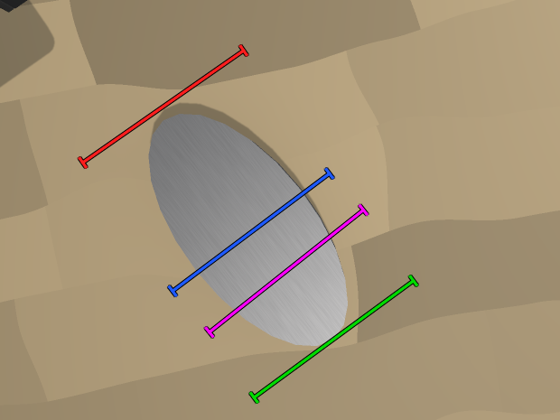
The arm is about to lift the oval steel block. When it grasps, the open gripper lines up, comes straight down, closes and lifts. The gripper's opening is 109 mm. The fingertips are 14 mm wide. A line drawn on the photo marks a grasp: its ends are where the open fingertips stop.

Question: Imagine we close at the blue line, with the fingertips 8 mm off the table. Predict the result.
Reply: It's held firmly, and lifts cleanly.
